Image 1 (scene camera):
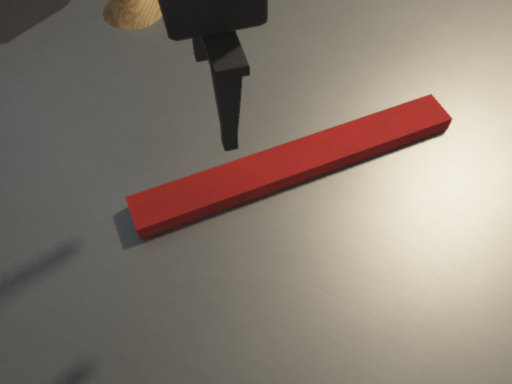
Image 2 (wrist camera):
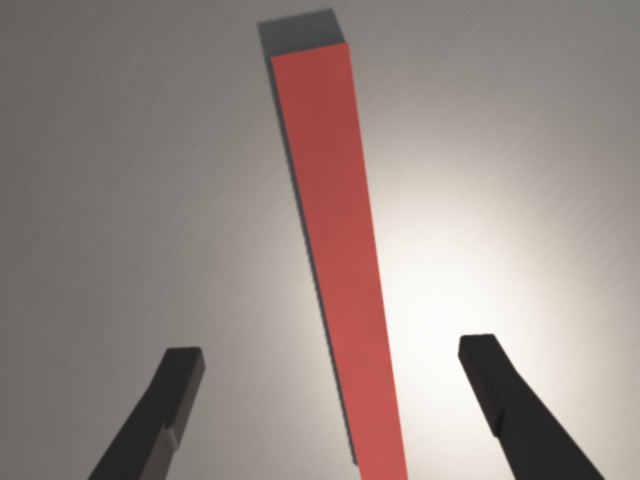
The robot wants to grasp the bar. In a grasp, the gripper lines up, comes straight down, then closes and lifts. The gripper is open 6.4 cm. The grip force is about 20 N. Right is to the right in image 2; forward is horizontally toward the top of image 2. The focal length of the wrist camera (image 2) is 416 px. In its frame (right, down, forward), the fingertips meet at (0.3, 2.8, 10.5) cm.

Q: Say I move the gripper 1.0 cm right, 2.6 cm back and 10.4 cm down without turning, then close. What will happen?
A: It's held firmly, and lifts cleanly.
